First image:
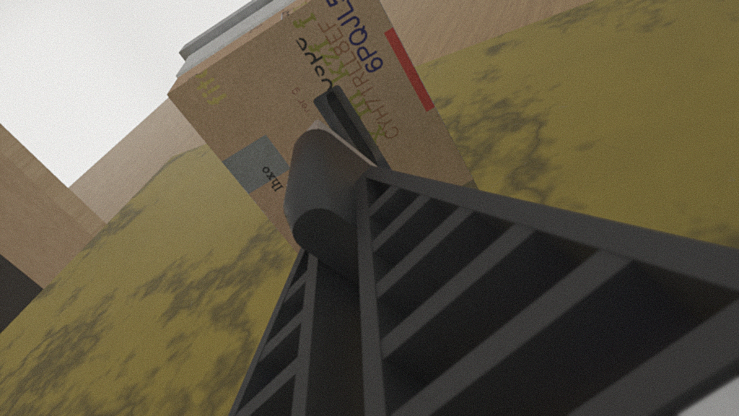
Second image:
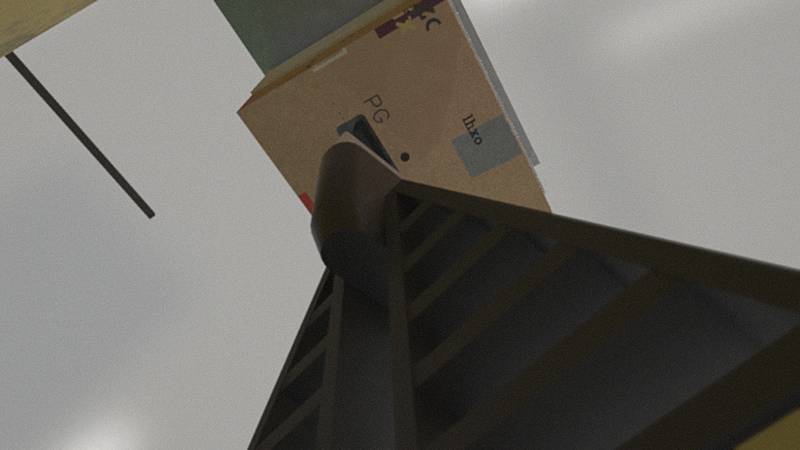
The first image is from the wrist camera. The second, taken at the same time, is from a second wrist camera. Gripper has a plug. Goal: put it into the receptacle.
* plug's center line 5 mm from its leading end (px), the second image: x=385, y=190

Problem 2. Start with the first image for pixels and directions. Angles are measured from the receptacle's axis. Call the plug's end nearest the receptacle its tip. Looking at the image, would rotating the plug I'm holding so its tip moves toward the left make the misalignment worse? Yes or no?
No

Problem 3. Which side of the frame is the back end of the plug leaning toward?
Left
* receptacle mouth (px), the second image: x=379, y=169
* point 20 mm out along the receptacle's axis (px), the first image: x=366, y=175
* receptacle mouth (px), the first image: x=354, y=137
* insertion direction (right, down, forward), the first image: [-0.14, -0.49, 0.86]

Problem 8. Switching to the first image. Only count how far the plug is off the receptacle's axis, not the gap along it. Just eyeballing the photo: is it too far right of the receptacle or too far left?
It's too far left.
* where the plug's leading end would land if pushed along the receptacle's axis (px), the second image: x=386, y=160

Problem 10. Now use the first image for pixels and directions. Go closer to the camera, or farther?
Closer.

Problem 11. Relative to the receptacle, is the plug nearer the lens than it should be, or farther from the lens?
Farther
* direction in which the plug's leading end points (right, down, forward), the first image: [-0.06, -0.49, 0.87]
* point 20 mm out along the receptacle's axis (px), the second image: x=374, y=212
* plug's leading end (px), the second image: x=384, y=179
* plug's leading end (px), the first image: x=353, y=164
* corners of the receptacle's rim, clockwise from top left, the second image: x=334, y=128, x=362, y=112, x=422, y=208, x=395, y=221
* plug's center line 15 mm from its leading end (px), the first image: x=355, y=196
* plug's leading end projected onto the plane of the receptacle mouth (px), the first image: x=348, y=146

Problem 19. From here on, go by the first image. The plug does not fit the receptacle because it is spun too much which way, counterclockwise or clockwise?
counterclockwise

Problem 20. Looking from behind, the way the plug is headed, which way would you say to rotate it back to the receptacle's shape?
Clockwise.

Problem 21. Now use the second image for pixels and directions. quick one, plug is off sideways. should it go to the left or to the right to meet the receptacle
to the left
